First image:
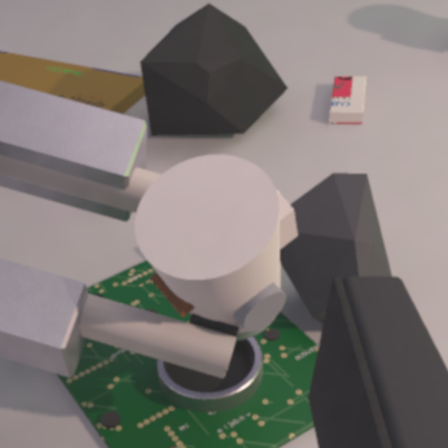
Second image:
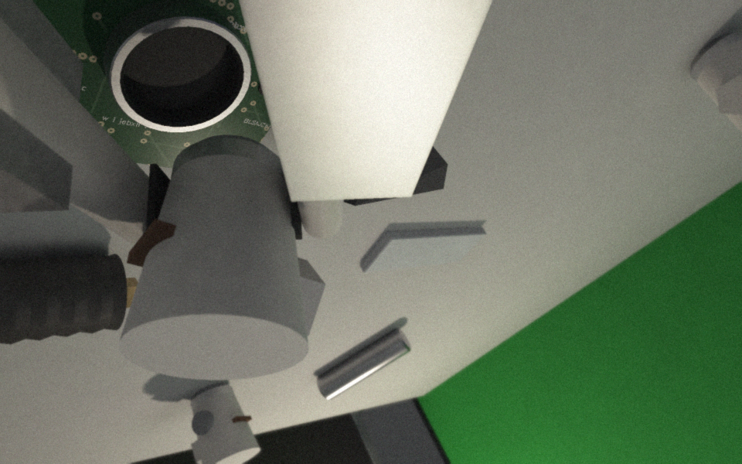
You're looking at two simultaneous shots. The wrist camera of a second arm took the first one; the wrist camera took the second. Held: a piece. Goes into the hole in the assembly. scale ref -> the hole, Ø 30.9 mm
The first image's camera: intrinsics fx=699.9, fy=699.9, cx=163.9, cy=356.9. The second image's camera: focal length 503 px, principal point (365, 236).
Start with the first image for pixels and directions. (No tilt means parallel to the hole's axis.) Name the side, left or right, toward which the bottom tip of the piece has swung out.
right
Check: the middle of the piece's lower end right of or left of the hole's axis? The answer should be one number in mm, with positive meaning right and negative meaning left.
10.8
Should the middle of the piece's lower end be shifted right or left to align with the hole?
left
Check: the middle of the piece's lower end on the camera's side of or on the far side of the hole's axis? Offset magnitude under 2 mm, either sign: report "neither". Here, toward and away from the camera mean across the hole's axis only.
neither
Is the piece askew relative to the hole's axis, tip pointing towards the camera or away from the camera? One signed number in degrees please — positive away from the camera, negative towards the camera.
19.7
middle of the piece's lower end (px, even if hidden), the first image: (237, 304)
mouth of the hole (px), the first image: (208, 357)
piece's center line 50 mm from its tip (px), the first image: (206, 219)
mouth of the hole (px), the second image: (185, 81)
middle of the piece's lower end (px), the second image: (233, 166)
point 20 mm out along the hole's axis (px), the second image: (206, 130)
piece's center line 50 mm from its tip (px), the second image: (218, 342)
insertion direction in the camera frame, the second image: [-0.43, -0.78, 0.46]
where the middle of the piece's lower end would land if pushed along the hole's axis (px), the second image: (207, 105)
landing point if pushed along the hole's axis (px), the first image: (239, 356)
